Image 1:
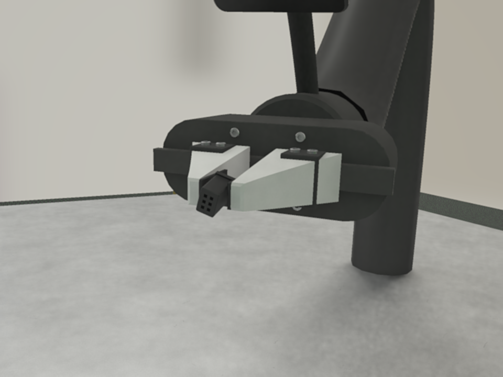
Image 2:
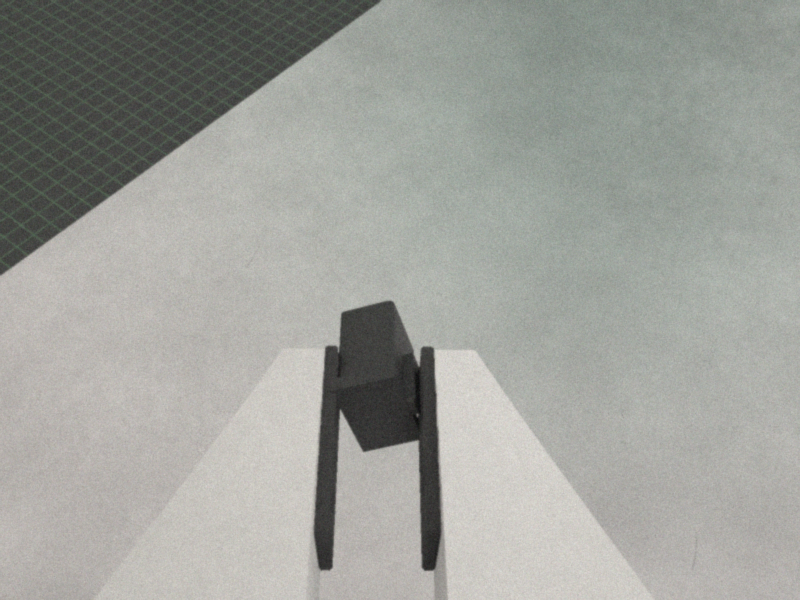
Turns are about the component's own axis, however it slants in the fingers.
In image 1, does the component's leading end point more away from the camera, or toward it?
Toward
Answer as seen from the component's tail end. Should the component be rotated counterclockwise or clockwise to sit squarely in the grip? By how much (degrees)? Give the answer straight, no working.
Clockwise, 18 deg
